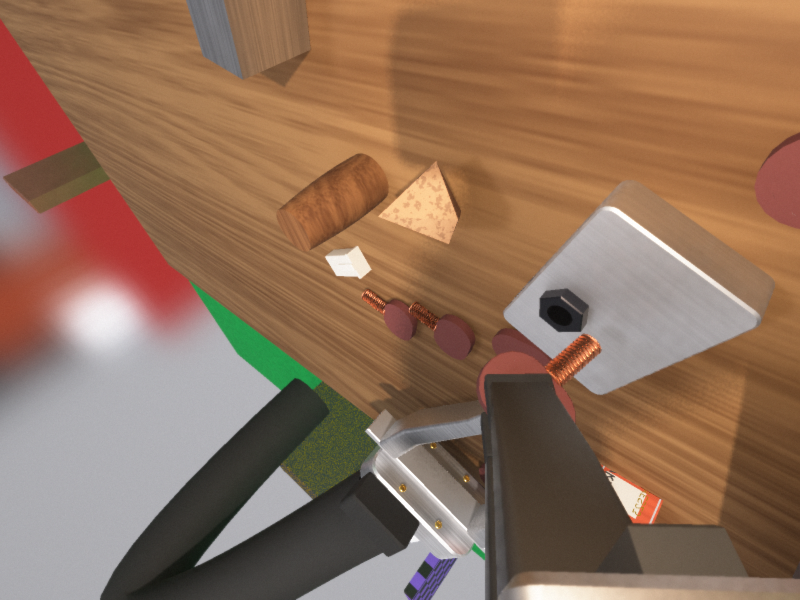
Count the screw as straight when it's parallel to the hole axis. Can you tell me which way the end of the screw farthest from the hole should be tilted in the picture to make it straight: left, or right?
Right
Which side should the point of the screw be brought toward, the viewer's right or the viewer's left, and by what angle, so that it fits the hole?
The viewer's left, 12°
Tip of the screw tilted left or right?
Right
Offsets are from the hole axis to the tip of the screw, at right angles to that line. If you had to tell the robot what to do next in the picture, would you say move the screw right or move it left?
I'd say move it left.
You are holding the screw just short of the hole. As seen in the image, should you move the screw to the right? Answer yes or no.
No
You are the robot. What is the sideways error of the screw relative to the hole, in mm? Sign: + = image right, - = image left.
+12.7 mm
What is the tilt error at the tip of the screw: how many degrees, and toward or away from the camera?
12° toward the camera
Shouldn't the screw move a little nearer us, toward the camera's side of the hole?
No
